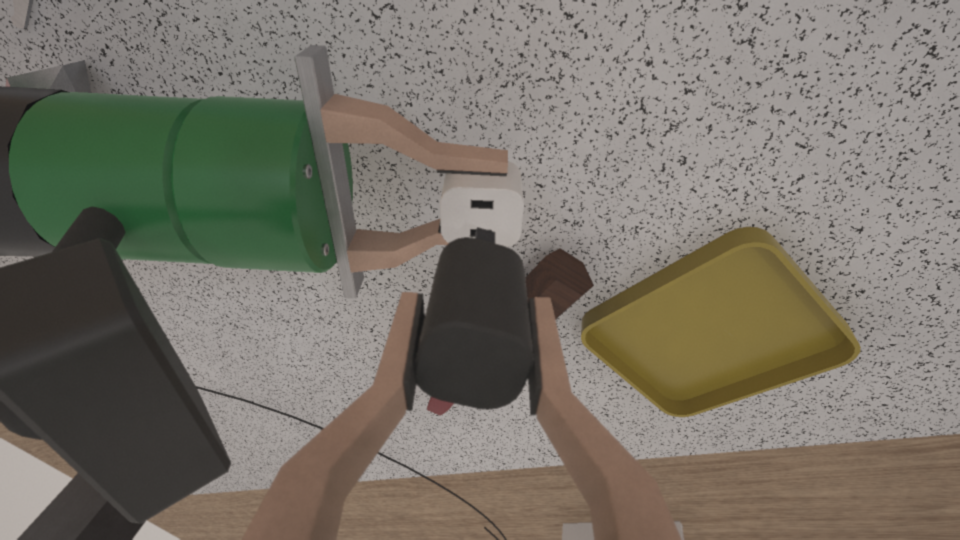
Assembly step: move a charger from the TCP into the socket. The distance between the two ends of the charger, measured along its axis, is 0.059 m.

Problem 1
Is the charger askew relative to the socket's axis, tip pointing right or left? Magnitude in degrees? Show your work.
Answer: Tip at (480, 247)
50 mm back along its center line: (474, 343)
If it were straight, that would be at (475, 364)
The difference has a component of 2.2 px left
At about 4.07 px/mm, that's 2.2 / 4.07 = 0.5 mm
Its back end leans asin(0.5 / 50) = 1° that way, so its tip points right
Final answer: 1 deg right
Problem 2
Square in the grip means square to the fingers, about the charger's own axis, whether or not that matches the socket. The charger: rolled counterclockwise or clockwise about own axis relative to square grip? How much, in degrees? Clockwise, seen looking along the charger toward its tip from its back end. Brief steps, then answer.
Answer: Across its tip, its midline runs from (471, 244) to (489, 249)
Square in the fingers, that would run from (471, 246) to (489, 247)
So it's rolled about 14° clockwise
Final answer: 14 deg clockwise
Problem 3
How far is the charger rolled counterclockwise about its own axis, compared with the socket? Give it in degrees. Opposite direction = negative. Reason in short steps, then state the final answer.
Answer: Across its tip, its midline runs from (471, 244) to (489, 249)
Matched to the socket, that would run from (471, 246) to (489, 247)
So it's rolled about 14° clockwise
Final answer: -14
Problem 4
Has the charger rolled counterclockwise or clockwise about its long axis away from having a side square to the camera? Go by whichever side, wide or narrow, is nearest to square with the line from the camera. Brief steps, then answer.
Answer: Across its tip, its midline runs from (471, 244) to (489, 249)
Square to the camera, that would run from (471, 246) to (489, 247)
So it's rolled about 13° clockwise
Final answer: clockwise
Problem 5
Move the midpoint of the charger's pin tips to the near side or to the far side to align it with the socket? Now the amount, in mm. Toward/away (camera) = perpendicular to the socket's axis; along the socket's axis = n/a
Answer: 2.1 mm to the far side
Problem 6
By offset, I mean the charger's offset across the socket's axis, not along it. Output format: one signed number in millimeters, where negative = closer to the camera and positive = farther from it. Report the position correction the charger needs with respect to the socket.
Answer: 2.1
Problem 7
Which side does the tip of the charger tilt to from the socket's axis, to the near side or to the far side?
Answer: far side
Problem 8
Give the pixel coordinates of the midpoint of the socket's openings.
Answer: (481, 219)
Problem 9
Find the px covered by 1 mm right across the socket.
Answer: 2.7
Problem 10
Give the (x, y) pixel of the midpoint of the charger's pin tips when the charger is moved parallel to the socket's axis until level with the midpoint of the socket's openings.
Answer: (481, 214)
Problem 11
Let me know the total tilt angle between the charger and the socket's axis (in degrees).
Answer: 8
